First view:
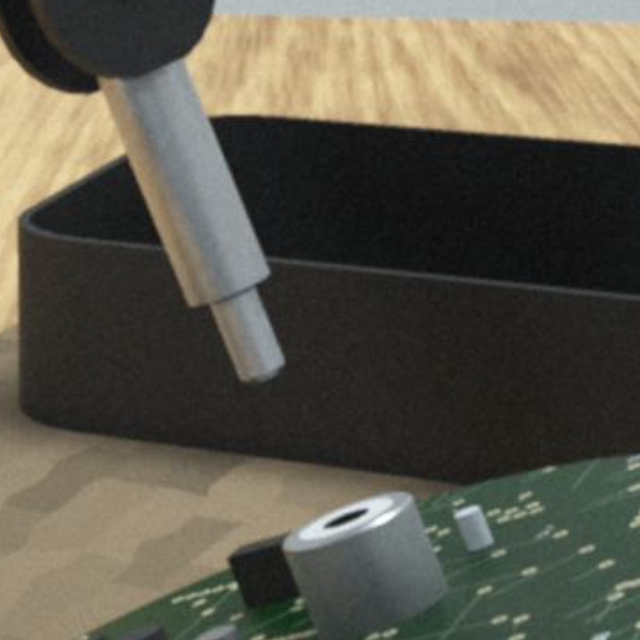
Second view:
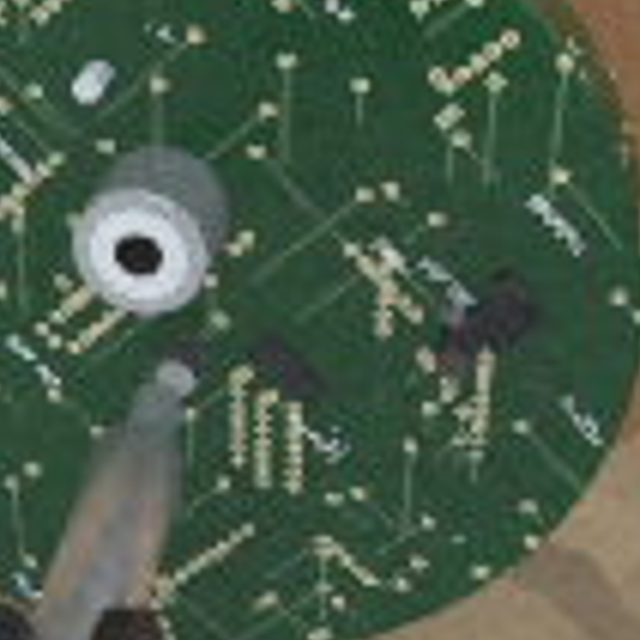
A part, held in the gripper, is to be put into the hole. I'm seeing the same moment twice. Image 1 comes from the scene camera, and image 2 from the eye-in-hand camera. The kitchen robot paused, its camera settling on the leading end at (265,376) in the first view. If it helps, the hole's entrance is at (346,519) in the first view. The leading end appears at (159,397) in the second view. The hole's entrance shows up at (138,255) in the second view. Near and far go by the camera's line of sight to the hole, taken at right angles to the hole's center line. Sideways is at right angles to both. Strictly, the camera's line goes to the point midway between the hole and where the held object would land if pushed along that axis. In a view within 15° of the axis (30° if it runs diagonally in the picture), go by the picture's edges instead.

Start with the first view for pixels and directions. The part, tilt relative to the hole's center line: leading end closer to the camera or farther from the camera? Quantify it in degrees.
Farther, 3°
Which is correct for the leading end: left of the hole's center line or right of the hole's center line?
Left
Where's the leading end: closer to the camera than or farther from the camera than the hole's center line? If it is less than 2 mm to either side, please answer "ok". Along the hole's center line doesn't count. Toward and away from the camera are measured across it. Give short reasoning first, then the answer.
The first view: leading end at (265,376), hole at (346,519)
The second view: leading end at (159,397), hole at (138,255)
Let g be the gap along the axis, d the offset away from the first view's camera, and s the offset to the right in the first view
s ≈ -2.6 mm
In the first view it looks 18.5 mm out along the axis: 0.98 g + 0.2 d = 18.5
In the second view it looks 9.1 mm across the axis (right is positive): -0.99 d - 0.15 s = 9.1
Solving: g = 20.7 mm, d = -8.8 mm
Answer: Closer
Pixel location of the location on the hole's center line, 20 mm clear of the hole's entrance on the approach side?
(284,365)
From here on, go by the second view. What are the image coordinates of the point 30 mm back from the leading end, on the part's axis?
(99,584)
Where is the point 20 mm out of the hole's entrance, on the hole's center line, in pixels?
(91,348)
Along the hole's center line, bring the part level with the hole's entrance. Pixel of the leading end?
(201,298)
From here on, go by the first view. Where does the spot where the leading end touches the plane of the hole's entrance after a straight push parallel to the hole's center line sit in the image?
(331,541)
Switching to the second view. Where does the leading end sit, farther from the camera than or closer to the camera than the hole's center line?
Farther
